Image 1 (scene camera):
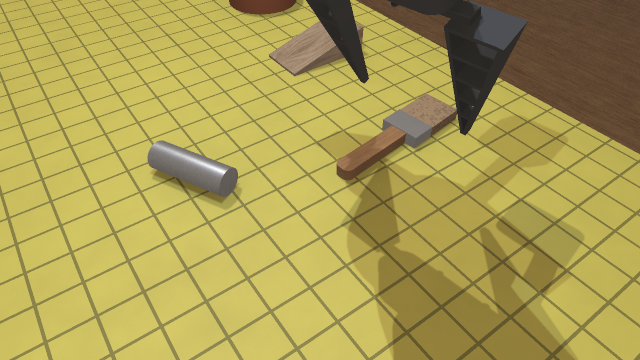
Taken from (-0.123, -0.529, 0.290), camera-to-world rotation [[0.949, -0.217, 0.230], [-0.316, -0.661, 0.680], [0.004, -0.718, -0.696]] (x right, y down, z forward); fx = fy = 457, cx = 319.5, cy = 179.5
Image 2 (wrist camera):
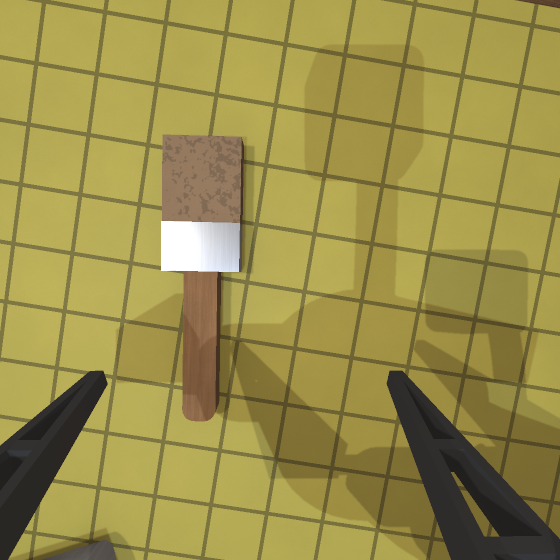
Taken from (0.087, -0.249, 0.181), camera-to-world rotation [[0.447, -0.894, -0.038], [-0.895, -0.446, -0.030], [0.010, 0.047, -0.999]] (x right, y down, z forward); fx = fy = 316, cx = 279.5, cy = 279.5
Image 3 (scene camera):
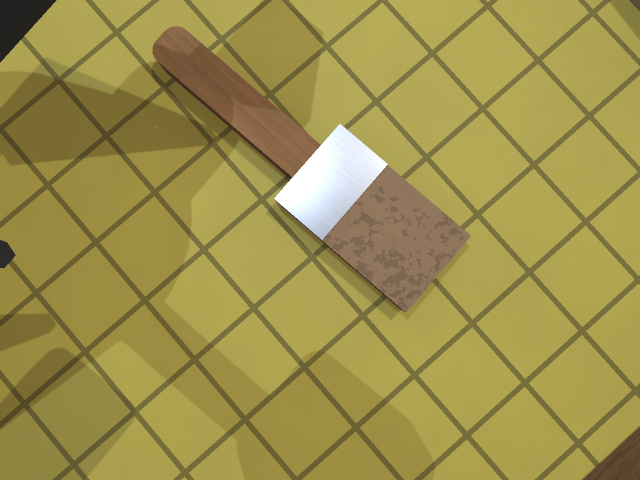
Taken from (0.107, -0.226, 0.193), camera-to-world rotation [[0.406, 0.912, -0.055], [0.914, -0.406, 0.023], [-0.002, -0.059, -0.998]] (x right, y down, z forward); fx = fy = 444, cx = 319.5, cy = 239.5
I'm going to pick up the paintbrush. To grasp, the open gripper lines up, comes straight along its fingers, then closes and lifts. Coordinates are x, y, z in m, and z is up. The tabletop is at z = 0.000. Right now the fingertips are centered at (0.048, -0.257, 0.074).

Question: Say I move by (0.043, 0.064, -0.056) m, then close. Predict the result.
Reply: The fingers miss it, and close on air.

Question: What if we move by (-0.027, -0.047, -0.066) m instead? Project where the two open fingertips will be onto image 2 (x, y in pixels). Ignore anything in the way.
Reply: (225, 414) and (398, 414)

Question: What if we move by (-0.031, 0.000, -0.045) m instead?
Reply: (128, 401) and (326, 400)

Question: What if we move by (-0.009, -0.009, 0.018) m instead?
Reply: (88, 438) and (422, 437)

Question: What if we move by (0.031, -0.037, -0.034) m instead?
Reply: (251, 324) and (465, 325)

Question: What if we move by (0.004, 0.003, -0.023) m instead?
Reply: (133, 345) and (366, 346)

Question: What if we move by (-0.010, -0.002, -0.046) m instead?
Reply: (151, 364) and (349, 364)

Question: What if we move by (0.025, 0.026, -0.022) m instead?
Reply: (103, 277) and (341, 278)
